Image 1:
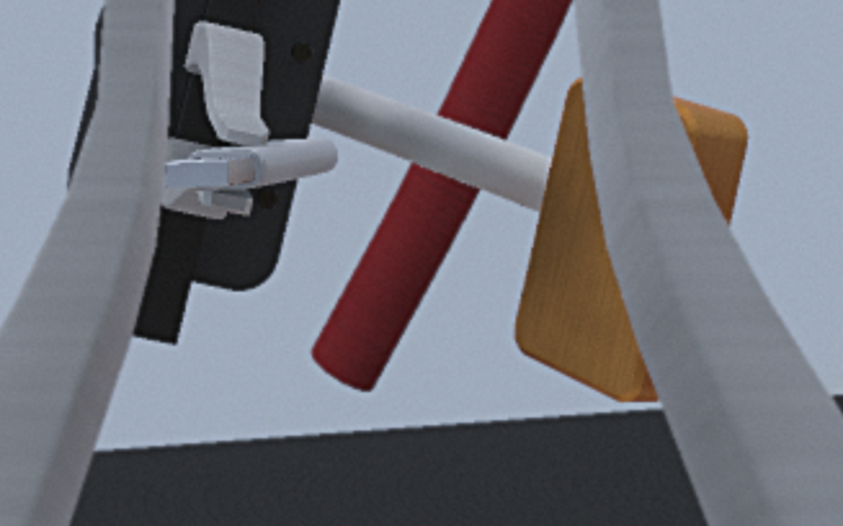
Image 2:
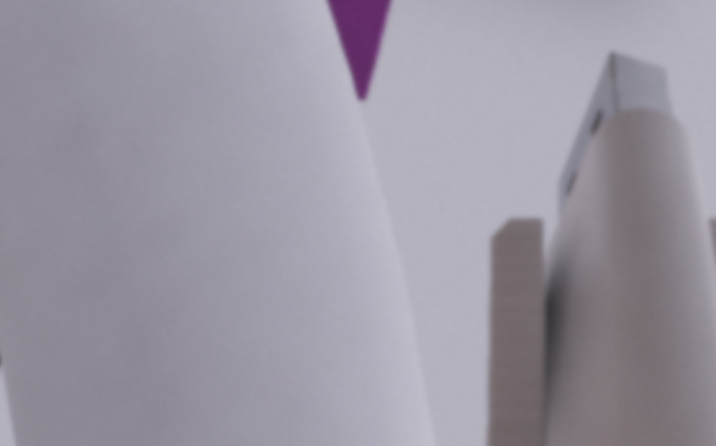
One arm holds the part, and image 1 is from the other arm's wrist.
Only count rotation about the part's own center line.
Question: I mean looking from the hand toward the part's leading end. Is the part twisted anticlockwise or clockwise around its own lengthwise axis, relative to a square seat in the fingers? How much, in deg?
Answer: Clockwise, 18.7°
